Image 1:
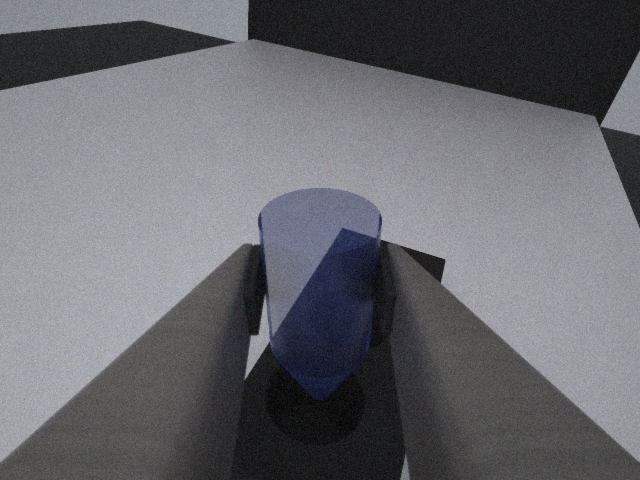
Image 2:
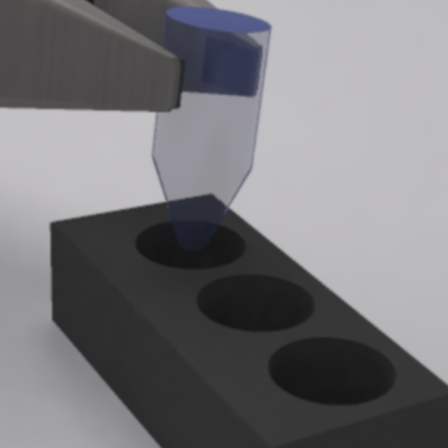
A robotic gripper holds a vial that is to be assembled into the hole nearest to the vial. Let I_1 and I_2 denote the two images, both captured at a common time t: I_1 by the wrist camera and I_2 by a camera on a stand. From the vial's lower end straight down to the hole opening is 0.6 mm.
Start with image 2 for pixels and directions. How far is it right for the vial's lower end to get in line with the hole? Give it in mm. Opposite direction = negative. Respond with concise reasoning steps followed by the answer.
Tip at x=192, y=245, hole at x=190, y=243
Gap along the axis ≈ 0.6 mm
Pushed straight in, it lands at x=191, y=247
Its miss has a component of 1.3 px right
Scale that way ≈ 3.6 px/mm
Offset = 1.3 / 3.6 = 0.4 mm
=> -0.4
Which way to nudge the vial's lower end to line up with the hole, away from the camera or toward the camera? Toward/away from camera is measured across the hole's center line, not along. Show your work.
Image 2: tip at x=192, y=245, hole at x=190, y=243
Image 1: tip at x=320, y=390, hole at x=315, y=395
Let g be the gap along the axis, d the offset away from image 2's camera, and s the offset to the right in image 2
s ≈ 0.4 mm
In image 2 it looks -0.5 mm out along the axis: 0.9 g + 0.45 d = -0.5
In image 1 it looks 1.9 mm out along the axis: 0.57 g - 0.63 d + 0.53 s = 1.9
Solving: g = 0.5 mm, d = -2.2 mm
=> away
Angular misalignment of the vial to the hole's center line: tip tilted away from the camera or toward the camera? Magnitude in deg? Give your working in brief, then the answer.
If it were straight, the vial would be seen about 63° from end-on
It's seen about 69° from end-on
Its top leans 69 - 63 = 6° away from the camera, so its tip points toward the camera
=> toward, 6°
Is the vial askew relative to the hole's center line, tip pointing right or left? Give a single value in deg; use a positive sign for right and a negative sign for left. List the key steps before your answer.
Tip at x=192, y=245
50 mm back along its center line: x=213, y=70
If it were straight, that would be at x=198, y=74
The difference has a component of 15.1 px right
At about 3.83 px/mm, that's 15.1 / 3.83 = 3.9 mm
Its top leans asin(3.9 / 50) = 4° that way, so its tip points left
=> -4
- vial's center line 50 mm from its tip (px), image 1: x=320, y=264
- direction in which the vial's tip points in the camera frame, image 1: [0.00, 0.82, 0.58]
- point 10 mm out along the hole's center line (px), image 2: x=191, y=211
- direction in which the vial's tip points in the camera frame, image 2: [-0.16, 0.92, 0.37]
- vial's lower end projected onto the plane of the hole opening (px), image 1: x=319, y=391
